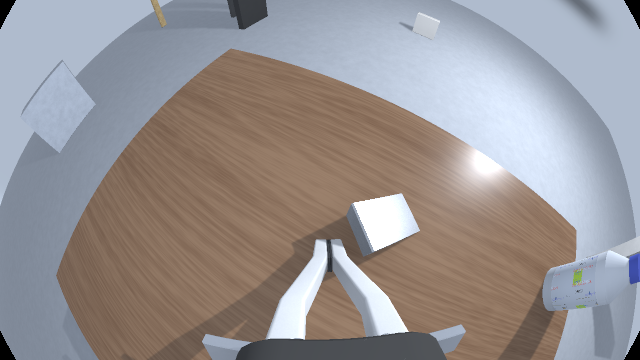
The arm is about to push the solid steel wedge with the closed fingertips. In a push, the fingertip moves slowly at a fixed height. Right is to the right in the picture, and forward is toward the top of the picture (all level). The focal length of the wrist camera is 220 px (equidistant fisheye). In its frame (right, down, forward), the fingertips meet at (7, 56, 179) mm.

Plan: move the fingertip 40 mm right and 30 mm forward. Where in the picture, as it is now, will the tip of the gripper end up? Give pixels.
(372, 212)

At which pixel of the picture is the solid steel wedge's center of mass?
(379, 224)

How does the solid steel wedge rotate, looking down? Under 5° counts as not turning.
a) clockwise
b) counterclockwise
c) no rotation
a
